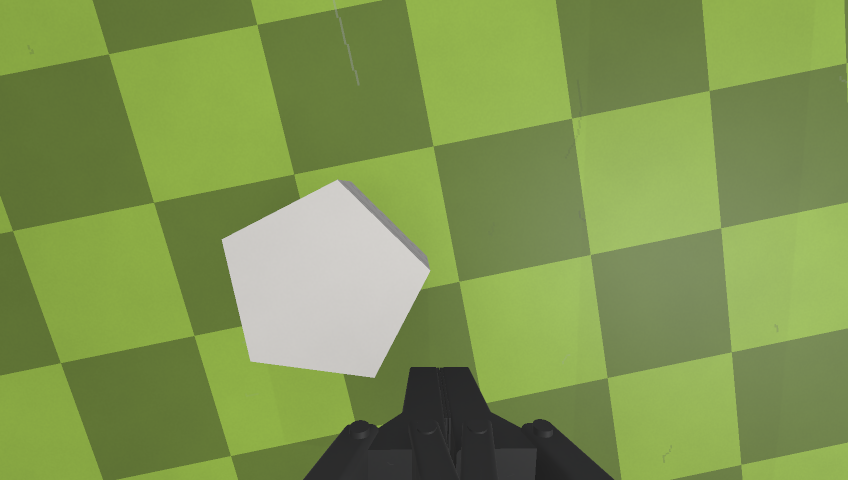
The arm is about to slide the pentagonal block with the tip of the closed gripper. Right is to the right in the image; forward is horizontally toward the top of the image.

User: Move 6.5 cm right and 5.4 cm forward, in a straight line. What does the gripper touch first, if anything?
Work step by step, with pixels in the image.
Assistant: Path of the gripper's tip: (438, 396) to (649, 229)
Height above the table: 1.5 cm to 1.5 cm
Nothing is in the way.
Answer: Nothing

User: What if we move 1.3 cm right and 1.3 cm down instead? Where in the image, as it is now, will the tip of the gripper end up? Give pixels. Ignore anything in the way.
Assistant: (472, 375)

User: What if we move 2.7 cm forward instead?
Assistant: (439, 315)

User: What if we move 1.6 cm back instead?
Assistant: (439, 443)

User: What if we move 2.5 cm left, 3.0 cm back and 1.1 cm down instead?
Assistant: (367, 457)
